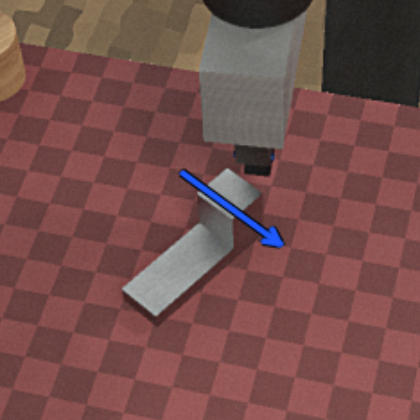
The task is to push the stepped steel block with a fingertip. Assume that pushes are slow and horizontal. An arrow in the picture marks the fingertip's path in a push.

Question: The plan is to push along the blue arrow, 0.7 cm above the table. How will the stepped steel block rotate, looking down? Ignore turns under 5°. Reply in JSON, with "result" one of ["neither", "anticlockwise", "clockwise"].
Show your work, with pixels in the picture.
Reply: The push goes from (182, 173) to (279, 243).
In the picture, it goes mostly right.
The center of mass is at (208, 239). Projected to the push's height, it's at (208, 246).
The push's line passes above the center of mass.
Pushing right, above the center of mass, turns it clockwise.
Answer: {"result": "clockwise"}
